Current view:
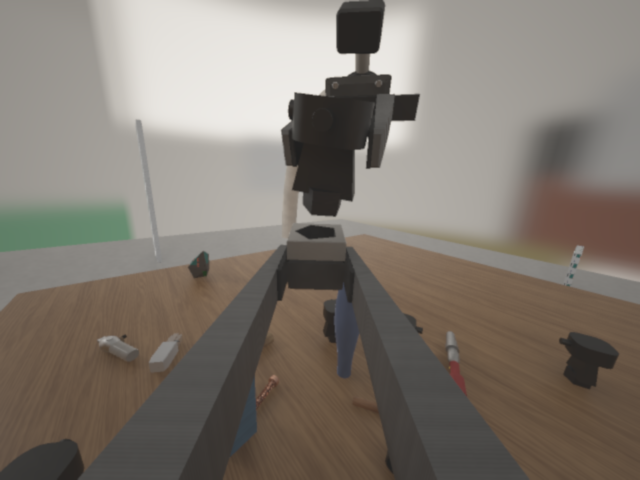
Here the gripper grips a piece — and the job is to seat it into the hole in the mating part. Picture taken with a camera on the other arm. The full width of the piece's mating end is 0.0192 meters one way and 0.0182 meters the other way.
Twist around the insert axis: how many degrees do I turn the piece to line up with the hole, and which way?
12°, counterclockwise
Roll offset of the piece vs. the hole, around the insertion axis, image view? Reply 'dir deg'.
cw 12
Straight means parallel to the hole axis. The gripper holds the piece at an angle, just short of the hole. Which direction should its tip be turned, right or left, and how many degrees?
Right, 5 degrees
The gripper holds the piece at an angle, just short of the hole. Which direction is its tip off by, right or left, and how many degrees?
Left, 5 degrees
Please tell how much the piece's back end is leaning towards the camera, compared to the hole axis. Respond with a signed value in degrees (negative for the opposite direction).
10
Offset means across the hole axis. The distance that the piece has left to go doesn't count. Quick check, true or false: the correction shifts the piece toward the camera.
False
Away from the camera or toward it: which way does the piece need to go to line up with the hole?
away
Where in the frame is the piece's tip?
(322, 208)
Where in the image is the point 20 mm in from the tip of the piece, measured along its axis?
(327, 167)
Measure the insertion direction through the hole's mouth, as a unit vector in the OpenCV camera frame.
[-0.03, 0.92, 0.38]
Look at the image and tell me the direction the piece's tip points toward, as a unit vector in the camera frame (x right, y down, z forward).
[-0.11, 0.84, 0.53]
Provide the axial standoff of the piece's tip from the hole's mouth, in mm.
12.8
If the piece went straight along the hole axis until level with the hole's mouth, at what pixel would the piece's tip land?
(321, 233)
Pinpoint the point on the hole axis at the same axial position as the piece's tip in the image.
(317, 207)
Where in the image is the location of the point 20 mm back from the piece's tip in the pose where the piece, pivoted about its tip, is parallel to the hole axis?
(323, 165)
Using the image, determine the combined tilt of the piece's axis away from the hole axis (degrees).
11
